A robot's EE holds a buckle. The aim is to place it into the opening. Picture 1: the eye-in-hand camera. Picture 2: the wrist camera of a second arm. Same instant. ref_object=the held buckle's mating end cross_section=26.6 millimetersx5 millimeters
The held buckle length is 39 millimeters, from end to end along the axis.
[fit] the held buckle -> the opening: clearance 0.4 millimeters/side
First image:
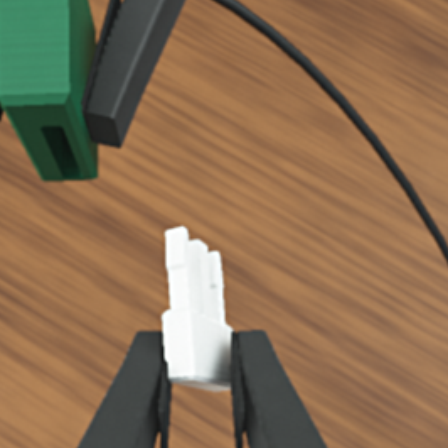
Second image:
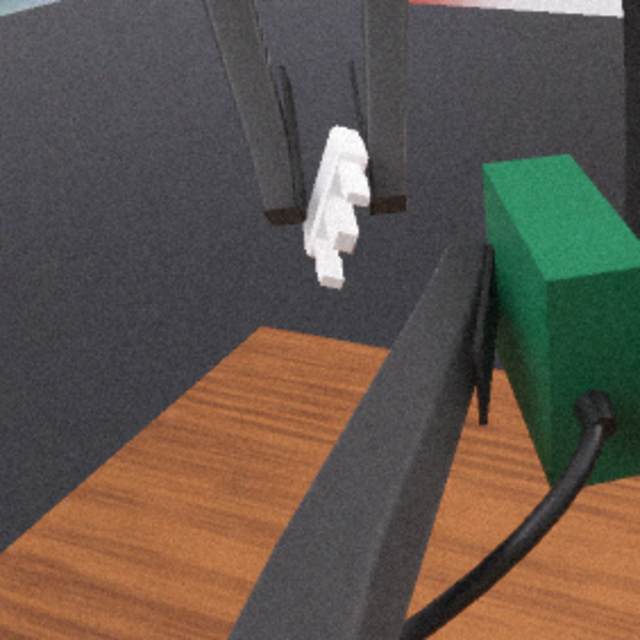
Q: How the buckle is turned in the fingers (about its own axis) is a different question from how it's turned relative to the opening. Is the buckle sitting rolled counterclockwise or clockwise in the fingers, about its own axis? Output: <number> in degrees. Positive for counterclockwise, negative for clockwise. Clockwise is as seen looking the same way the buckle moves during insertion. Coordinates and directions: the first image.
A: 24

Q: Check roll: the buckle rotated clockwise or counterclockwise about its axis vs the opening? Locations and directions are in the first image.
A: counterclockwise

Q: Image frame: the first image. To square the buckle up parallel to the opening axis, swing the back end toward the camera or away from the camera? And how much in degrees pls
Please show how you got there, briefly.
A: If it were straight, the buckle would be seen about 69° from end-on
It's seen about 70° from end-on
Its back end leans 70 - 69 = 1° away from the camera, so its leading end points toward the camera
Answer: toward, 1°

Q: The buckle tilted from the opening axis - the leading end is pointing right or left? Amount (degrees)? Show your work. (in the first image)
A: Leading end at (194, 243)
30 mm back along its center line: (202, 353)
If it were straight, that would be at (198, 353)
The difference has a component of 4.0 px right
At about 3.79 px/mm, that's 4.0 / 3.79 = 1.1 mm
Its back end leans asin(1.1 / 30) = 2° that way, so its leading end points left
Answer: left, 2°

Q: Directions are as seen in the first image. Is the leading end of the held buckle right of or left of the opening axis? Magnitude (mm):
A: right, 34.7 mm

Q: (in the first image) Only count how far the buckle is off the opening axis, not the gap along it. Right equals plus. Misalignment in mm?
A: 34.7 mm

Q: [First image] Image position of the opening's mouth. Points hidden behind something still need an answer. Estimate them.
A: (62, 153)

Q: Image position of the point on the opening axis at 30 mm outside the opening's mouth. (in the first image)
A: (63, 260)

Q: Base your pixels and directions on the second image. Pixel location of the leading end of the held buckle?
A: (344, 241)

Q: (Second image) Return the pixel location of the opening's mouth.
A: (520, 267)

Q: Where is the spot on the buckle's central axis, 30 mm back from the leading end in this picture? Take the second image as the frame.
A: (334, 193)

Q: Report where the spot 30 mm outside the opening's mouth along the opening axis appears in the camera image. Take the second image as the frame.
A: (491, 209)

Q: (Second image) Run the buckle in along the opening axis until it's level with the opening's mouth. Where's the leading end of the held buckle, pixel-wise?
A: (352, 298)

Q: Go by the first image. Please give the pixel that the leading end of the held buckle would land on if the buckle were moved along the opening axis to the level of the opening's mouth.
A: (190, 151)
